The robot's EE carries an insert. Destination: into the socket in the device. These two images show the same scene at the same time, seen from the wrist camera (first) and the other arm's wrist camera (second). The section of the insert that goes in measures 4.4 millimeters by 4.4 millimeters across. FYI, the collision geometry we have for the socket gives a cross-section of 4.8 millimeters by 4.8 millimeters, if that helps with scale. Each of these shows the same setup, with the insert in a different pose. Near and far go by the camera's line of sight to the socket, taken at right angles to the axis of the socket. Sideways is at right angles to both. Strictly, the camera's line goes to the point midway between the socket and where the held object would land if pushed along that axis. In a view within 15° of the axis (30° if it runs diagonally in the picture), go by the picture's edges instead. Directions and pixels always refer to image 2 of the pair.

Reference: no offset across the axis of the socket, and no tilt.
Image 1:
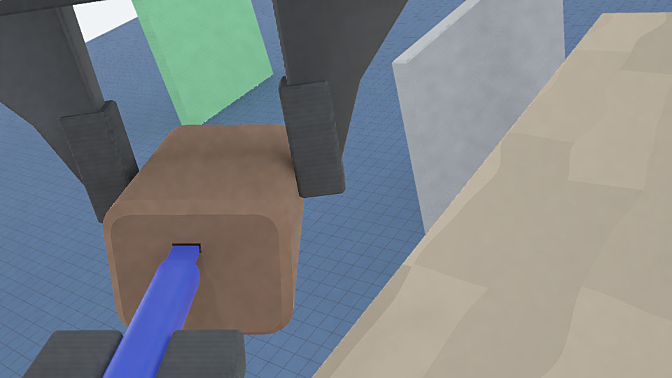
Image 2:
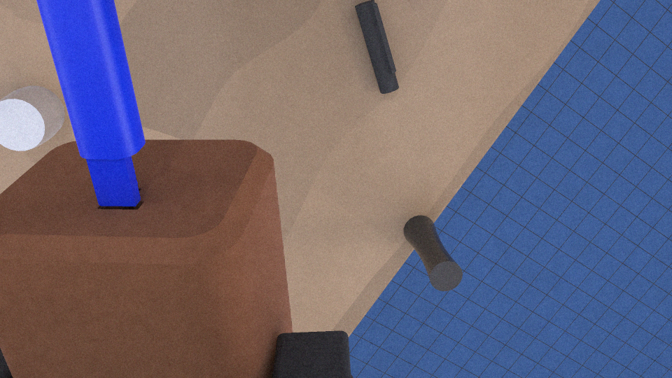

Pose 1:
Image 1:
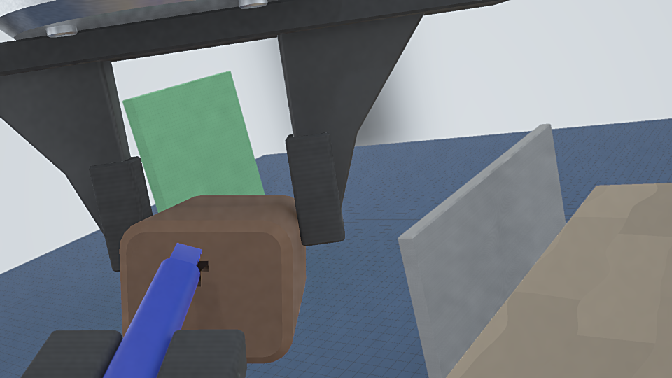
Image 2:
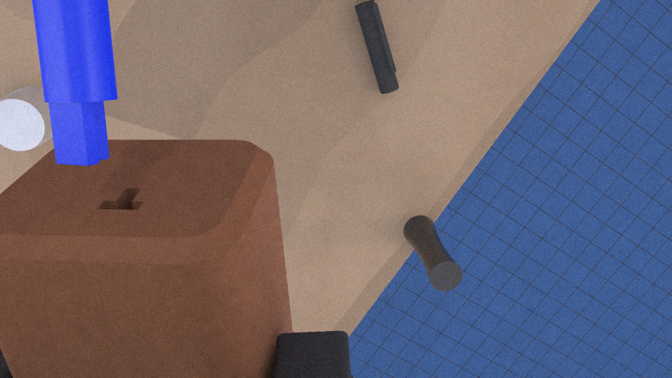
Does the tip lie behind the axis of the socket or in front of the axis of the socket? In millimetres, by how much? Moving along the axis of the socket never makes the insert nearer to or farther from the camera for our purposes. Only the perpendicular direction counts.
in front, 3.9 mm
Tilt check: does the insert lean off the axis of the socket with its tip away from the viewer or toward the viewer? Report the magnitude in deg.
toward, 15 degrees
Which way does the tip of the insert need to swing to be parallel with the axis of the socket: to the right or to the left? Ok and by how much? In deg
right, 8 degrees
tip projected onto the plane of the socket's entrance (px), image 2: [104, 220]
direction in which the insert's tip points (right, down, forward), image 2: [0.03, 0.98, 0.21]
